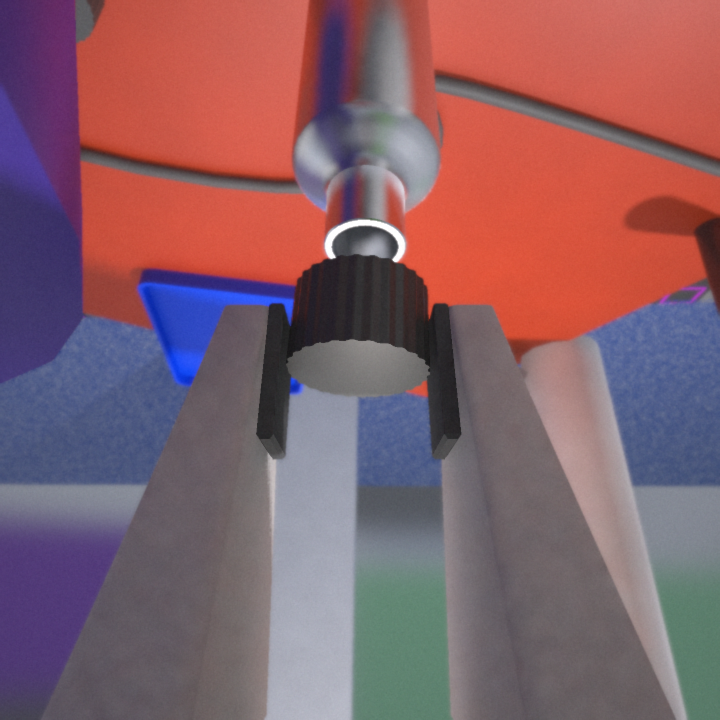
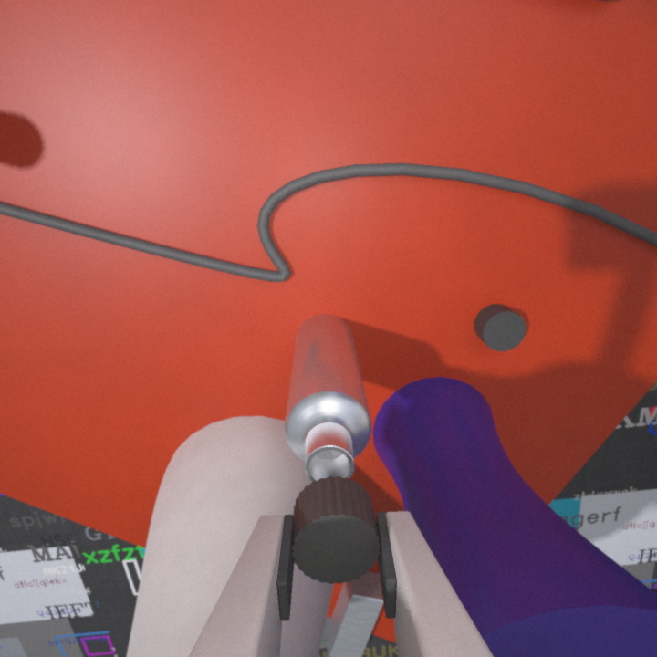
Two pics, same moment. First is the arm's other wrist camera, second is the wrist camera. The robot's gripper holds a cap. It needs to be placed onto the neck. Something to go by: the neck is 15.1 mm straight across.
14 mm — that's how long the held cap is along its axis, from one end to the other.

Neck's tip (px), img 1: (365, 248)
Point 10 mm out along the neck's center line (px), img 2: (330, 490)
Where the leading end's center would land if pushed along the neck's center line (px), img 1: (362, 233)
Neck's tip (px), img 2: (329, 467)
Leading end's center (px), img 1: (361, 295)
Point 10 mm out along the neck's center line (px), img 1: (364, 294)
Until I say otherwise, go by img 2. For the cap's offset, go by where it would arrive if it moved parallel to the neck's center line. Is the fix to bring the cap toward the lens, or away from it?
Toward the lens, 3.9 mm.
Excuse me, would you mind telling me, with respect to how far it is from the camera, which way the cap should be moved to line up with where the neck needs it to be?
Nearer the camera
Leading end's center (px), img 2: (333, 509)
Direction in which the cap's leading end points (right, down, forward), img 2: [-0.05, -0.31, 0.95]
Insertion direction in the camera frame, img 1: [0.02, -0.90, 0.44]
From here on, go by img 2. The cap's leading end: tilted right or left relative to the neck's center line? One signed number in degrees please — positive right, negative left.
-2
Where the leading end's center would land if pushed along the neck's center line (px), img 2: (331, 478)
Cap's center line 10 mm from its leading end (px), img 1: (358, 350)
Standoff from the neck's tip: 12.8 mm
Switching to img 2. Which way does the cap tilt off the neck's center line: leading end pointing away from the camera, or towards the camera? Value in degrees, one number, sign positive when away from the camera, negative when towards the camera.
1
